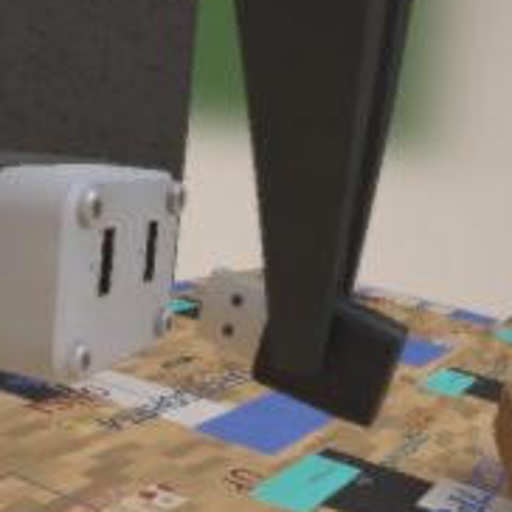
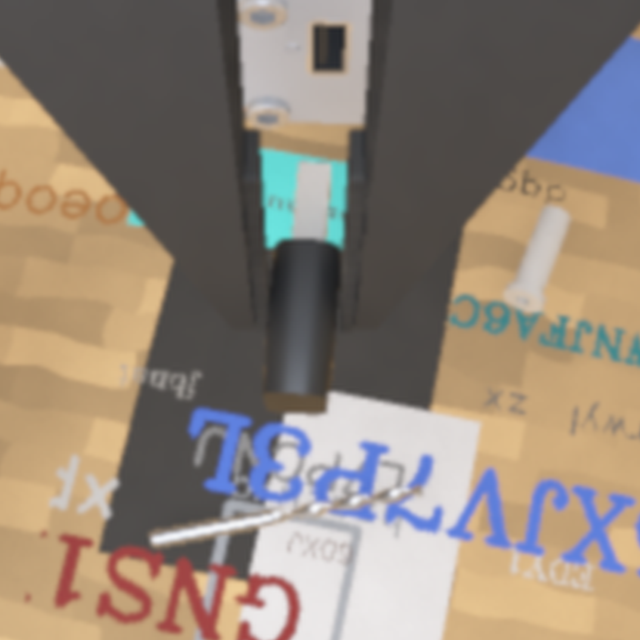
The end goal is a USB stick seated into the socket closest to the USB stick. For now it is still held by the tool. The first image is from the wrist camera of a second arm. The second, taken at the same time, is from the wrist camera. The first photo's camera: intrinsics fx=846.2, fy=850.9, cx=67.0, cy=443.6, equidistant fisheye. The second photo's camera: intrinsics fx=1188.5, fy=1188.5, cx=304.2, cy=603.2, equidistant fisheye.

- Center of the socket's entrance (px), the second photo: (328, 49)
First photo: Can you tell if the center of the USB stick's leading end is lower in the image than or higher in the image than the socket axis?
Lower
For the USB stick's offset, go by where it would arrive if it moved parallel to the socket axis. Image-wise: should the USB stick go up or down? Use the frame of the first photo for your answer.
Up
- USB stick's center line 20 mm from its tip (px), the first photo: (315, 346)
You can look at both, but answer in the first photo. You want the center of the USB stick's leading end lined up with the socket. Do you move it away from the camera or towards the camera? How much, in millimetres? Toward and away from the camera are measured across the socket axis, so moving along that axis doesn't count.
1.0 mm away
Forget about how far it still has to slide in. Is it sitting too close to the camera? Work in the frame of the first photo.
Yes
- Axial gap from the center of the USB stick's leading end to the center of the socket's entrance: 20.3 mm
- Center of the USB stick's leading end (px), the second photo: (315, 176)
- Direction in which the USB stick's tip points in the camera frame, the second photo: [0.08, -1.00, 0.00]
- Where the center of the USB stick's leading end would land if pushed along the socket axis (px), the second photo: (316, 62)
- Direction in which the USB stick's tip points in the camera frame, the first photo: [-0.81, -0.41, 0.42]
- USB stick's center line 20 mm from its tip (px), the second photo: (303, 311)
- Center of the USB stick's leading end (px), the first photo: (207, 301)
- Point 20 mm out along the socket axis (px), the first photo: (211, 280)
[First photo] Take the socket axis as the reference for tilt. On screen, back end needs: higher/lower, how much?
Higher, 10°
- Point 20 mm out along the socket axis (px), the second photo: (327, 162)
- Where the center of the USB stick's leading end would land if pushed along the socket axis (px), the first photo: (100, 281)
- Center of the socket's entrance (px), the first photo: (106, 261)
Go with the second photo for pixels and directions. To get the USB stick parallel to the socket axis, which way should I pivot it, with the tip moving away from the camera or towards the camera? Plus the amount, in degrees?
10 degrees away
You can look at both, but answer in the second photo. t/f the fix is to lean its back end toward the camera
true
